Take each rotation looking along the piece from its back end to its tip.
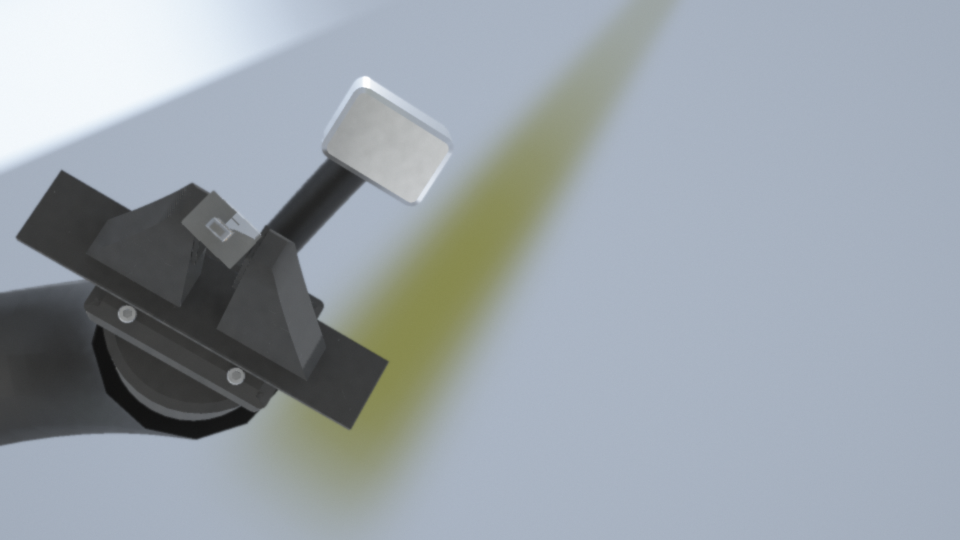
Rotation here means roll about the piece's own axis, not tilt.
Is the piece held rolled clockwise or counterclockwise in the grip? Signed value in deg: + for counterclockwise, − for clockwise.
13
